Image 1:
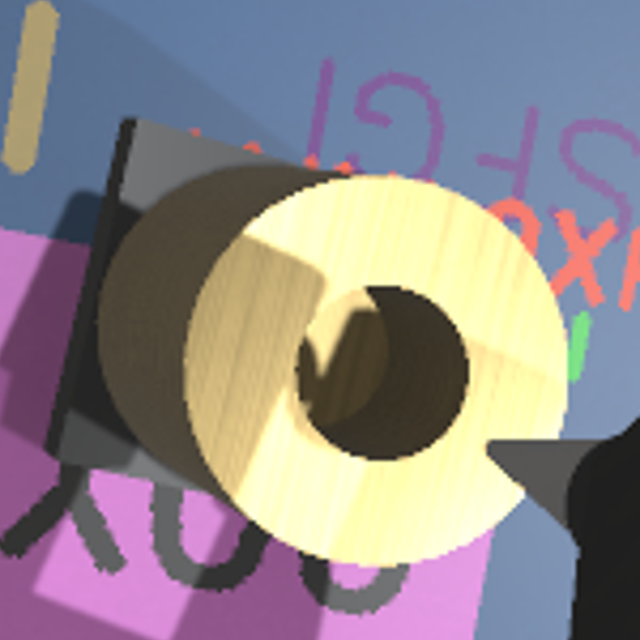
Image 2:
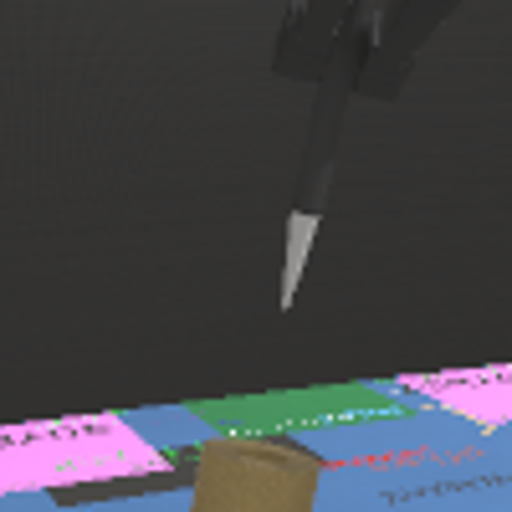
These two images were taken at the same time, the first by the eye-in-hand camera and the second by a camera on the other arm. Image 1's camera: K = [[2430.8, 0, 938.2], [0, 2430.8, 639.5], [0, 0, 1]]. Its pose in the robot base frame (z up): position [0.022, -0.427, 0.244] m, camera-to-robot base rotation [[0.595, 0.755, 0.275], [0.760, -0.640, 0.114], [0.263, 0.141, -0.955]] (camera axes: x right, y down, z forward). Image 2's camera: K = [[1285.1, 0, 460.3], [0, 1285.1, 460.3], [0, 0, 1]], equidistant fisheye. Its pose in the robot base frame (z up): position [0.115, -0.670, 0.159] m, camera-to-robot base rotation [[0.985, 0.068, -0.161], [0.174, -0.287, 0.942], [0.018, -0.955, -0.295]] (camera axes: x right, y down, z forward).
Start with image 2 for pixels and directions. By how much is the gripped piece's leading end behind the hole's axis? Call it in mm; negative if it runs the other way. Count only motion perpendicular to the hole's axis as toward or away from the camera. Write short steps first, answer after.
Image 2: tip at (284, 308), hole at (262, 454)
Image 1: tip at (494, 449), hole at (383, 373)
Let g be the gap along the axis, d the offset away from image 2's camera, and s the offset to the right in image 2
s ≈ -1.6 mm
In image 2 it looks 30.2 mm out along the axis: 0.98 g + 0.21 d = 30.2
In image 1 it looks 1.9 mm across the axis (down is positive): -0.96 d + 0.27 s = 1.9
Solving: g = 31.3 mm, d = -2.4 mm
Answer: -2.4
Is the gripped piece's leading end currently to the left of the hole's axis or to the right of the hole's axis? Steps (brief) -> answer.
Tip at (284, 308), hole at (262, 454)
Gap along the axis ≈ 31.4 mm
Pushed straight in, it lands at (254, 455)
Its miss has a component of 7.7 px to the left
Scale that way ≈ 4.76 px/mm
Offset = 7.7 / 4.76 = 1.6 mm
Answer: left
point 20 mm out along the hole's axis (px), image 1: (478, 406)
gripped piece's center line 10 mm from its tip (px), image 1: (556, 473)
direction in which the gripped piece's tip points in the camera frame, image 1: [-0.47, -0.19, 0.86]
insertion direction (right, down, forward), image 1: [-0.47, -0.19, 0.86]
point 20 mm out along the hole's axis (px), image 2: (281, 362)
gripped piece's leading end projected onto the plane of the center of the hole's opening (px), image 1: (342, 390)
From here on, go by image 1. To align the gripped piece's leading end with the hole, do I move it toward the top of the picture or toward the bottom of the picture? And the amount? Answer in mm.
1.9 mm up
